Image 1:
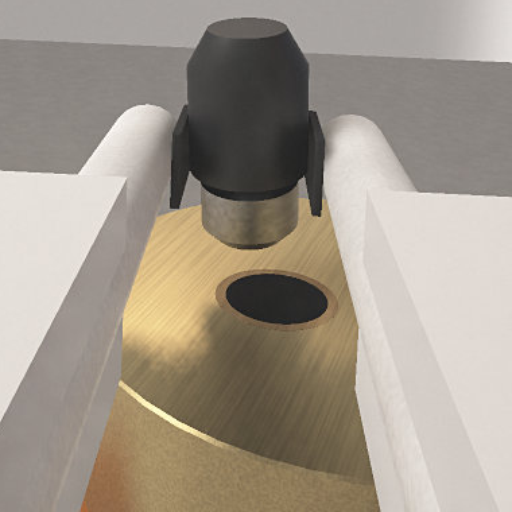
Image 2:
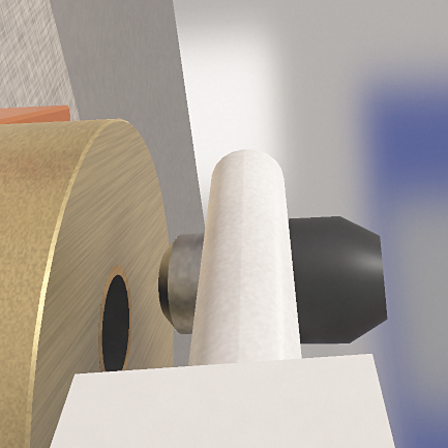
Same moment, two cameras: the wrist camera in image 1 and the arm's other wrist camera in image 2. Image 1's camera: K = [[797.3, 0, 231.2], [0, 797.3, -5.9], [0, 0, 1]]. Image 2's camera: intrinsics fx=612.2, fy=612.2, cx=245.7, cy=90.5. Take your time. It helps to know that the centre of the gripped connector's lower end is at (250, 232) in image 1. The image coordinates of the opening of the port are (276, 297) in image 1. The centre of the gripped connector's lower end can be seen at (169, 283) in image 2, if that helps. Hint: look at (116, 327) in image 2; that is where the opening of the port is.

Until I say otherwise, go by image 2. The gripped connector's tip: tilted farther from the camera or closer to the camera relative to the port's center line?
Farther
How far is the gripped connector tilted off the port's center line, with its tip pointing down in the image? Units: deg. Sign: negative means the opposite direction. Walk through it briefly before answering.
Tip at (169, 283)
30 mm back along its center line: (324, 278)
If it were straight, that would be at (324, 278)
The difference has a component of 1.2 px down in the image
At about 5.55 px/mm, that's 1.2 / 5.55 = 0.2 mm
Its rear end leans asin(0.2 / 30) = 0° that way
Answer: 0
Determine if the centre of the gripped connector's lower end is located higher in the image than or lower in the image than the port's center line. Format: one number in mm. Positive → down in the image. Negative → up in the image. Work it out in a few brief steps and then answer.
Tip at (169, 283), port at (116, 327)
Gap along the axis ≈ 10.2 mm
Pushed straight in, it lands at (118, 284)
Its miss has a component of 42.1 px up in the image
Scale that way ≈ 5.48 px/mm
Offset = 42.1 / 5.48 = 7.7 mm
Answer: -7.7
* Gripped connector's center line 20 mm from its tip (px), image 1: (248, 135)
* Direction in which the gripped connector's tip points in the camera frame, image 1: [0.02, 0.98, 0.22]
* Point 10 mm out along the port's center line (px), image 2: (168, 325)
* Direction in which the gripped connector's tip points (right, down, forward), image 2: [-0.98, 0.09, 0.19]
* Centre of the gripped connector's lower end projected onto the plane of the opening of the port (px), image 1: (246, 282)
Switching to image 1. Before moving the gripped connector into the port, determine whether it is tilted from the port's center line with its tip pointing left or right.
Right
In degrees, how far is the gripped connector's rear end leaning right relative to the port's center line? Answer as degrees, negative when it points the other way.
-5
